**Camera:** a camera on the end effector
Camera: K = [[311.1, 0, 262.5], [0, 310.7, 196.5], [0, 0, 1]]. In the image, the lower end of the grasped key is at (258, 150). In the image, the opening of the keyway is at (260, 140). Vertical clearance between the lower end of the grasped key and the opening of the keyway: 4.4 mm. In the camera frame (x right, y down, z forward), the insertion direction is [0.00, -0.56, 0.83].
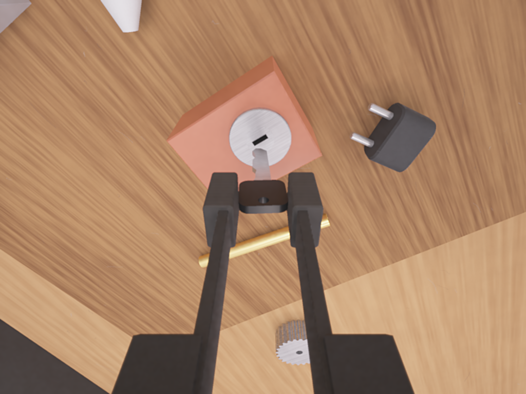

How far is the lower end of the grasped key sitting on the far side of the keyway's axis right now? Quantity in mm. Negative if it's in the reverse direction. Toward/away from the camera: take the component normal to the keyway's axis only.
3.6
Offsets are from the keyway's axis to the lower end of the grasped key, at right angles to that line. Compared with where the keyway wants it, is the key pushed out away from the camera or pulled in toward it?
Pushed out
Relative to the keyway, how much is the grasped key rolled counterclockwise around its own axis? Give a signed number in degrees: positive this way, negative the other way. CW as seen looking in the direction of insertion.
-31.8
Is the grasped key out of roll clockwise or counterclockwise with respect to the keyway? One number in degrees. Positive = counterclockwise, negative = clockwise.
-31.8
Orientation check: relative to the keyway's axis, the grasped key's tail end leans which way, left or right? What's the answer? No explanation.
right
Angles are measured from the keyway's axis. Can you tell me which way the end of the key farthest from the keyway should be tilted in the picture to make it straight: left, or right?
Left
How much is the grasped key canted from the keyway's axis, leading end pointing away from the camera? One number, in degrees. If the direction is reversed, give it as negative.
0.5
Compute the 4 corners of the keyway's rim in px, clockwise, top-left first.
(251, 142), (265, 133), (268, 138), (254, 146)
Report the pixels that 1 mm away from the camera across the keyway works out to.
1.9
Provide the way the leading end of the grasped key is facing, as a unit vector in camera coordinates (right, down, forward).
[-0.06, -0.55, 0.83]
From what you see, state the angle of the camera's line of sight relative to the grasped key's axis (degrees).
25.0
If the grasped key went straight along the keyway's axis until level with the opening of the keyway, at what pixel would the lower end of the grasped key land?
(258, 146)
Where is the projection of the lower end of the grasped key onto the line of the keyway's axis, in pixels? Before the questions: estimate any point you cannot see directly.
(260, 143)
